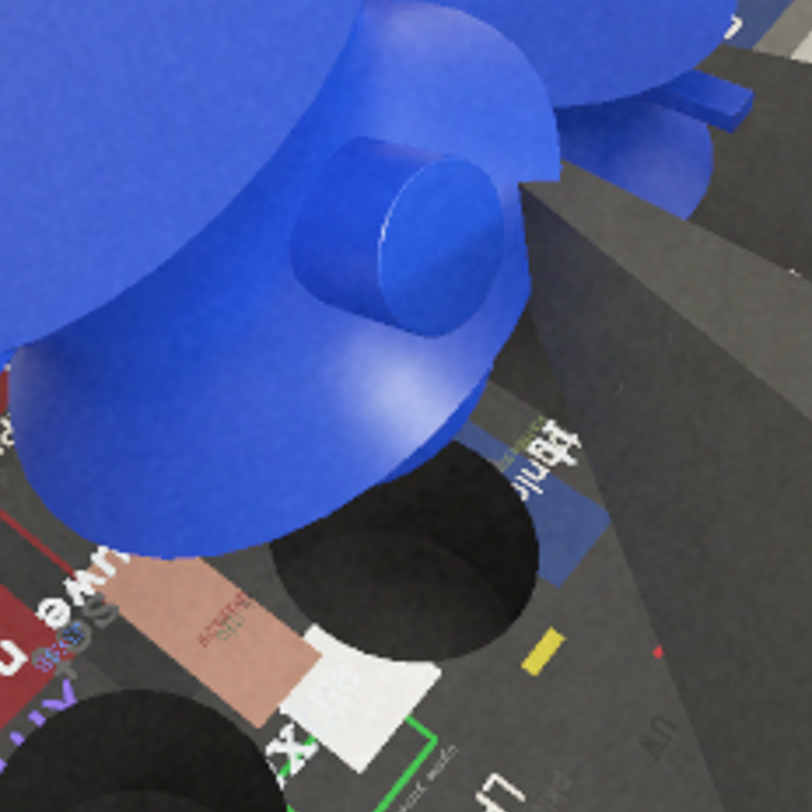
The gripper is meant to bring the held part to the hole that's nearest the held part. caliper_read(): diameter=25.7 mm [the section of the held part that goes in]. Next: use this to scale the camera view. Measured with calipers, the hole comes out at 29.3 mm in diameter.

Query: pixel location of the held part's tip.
[379, 370]
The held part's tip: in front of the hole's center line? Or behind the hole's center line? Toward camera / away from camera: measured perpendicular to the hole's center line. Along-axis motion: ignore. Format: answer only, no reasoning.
In front
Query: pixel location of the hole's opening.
[403, 537]
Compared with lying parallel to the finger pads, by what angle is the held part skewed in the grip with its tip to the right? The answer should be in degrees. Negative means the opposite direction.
+35
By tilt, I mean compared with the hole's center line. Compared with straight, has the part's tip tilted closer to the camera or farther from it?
Farther from the camera.
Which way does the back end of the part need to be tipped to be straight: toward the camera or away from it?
The back end needs to be tipped away from the camera.
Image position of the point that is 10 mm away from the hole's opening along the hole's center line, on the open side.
[410, 481]
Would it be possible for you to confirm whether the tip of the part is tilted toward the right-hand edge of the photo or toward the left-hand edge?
It is tilted toward the right-hand edge.
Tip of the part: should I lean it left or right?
Left.
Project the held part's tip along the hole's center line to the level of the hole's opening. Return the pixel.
[357, 571]
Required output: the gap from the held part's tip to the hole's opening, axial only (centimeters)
3.31 cm
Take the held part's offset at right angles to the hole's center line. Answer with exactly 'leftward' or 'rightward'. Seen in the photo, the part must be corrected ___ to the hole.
rightward
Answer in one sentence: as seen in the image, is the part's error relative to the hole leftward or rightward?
Its error is leftward.
